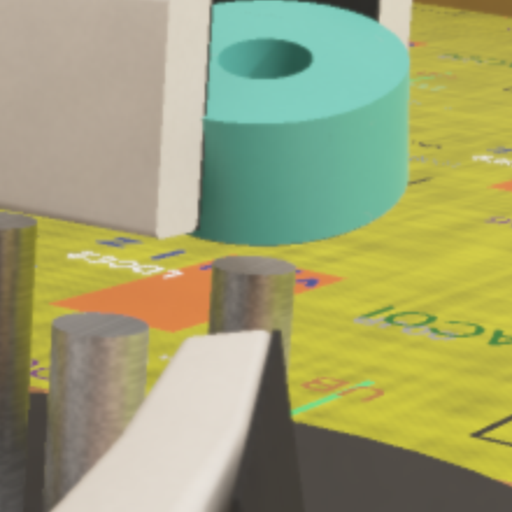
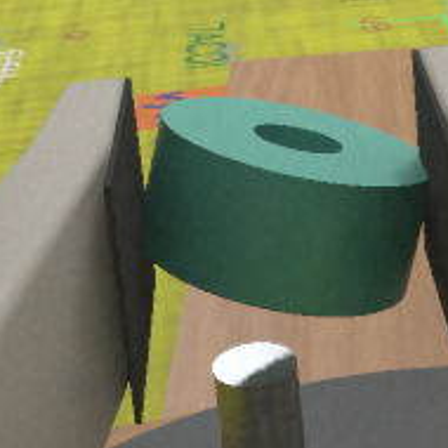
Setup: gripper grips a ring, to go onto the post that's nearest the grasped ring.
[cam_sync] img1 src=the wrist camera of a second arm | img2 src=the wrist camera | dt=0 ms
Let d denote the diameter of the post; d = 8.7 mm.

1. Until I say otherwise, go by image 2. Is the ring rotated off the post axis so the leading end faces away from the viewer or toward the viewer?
toward

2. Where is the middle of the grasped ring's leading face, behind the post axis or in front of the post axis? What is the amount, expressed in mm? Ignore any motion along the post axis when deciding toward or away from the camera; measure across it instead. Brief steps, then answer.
Image 2: leading end at (271, 261), post at (254, 364)
Image 1: leading end at (268, 178), post at (254, 265)
Let g be the gap along the axis, d the offset away from image 2's camera, and s the offset to the right in image 2
s ≈ 2.8 mm
In image 2 it looks 10.1 mm out along the axis: 0.87 g + 0.49 d - 0.01 s = 10.1
In image 1 it looks 0.8 mm across the axis (right is positive): 0.84 d - 0.54 s = 0.8
Solving: g = 10.1 mm, d = 2.8 mm
Answer: 2.8 mm behind

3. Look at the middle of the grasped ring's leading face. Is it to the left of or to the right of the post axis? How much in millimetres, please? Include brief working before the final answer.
Leading end at (271, 261), post at (254, 364)
Gap along the axis ≈ 10.0 mm
Pushed straight on, it lands at (280, 347)
Its miss has a component of 27.1 px to the right
Scale that way ≈ 9.61 px/mm
Offset = 27.1 / 9.61 = 2.8 mm
Answer: 2.8 mm right

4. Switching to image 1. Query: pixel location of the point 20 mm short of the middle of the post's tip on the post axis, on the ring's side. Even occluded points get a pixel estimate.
(267, 74)

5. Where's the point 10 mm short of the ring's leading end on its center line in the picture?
(266, 89)

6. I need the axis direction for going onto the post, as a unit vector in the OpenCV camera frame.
[-0.09, 0.97, 0.21]

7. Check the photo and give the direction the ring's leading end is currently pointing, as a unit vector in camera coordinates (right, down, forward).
[-0.04, 0.87, 0.50]

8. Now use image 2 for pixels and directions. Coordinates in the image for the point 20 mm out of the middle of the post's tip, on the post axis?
(235, 185)

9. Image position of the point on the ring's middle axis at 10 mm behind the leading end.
(291, 169)

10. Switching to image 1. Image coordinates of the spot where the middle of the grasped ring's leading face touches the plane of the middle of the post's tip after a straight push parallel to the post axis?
(261, 274)

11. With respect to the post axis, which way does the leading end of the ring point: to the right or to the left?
right

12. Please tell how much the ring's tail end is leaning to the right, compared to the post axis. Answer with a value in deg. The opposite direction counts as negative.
-5
